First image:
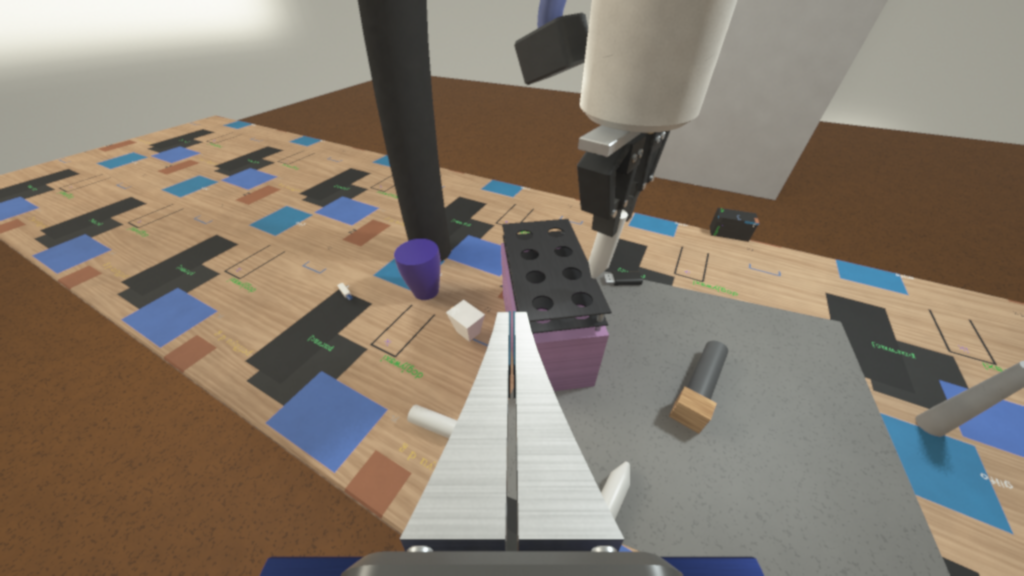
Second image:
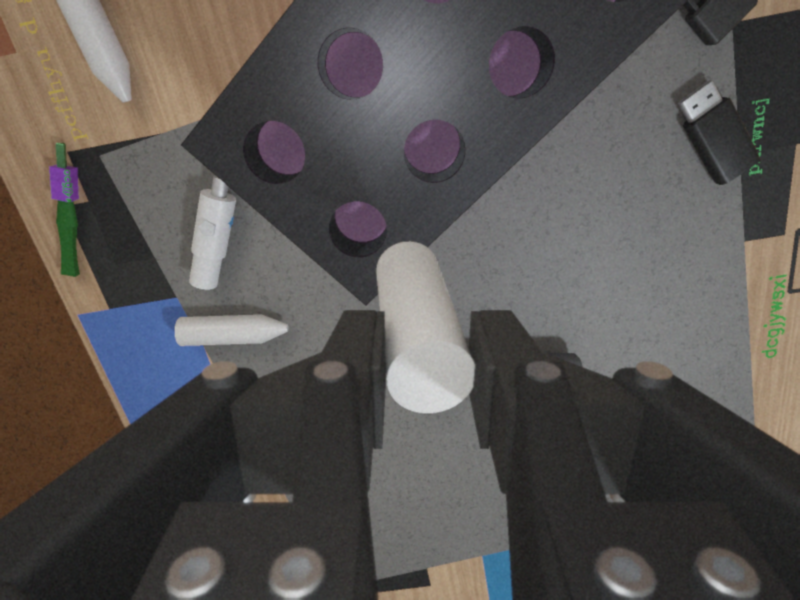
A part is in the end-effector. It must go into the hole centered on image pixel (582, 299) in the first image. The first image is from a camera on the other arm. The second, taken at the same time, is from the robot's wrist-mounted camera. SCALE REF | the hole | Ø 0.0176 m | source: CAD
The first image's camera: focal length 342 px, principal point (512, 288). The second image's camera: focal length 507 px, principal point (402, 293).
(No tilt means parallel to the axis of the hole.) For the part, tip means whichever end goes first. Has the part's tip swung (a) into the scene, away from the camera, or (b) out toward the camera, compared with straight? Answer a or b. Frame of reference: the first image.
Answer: b

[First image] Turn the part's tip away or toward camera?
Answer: away

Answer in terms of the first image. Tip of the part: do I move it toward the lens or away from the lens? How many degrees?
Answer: Away from the lens, 3°

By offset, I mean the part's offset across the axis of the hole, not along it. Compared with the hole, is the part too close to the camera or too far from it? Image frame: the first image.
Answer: Too far

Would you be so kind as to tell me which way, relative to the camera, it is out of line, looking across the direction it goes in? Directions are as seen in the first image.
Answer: Away from the camera

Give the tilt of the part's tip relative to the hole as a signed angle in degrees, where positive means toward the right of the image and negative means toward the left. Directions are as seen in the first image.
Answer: -6°

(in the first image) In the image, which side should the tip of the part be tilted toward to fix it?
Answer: Right

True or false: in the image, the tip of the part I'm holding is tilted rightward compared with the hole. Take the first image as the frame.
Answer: False

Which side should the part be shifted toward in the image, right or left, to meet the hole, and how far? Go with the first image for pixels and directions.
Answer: Left, 6 mm

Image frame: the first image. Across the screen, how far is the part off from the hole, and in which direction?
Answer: 6 mm to the right
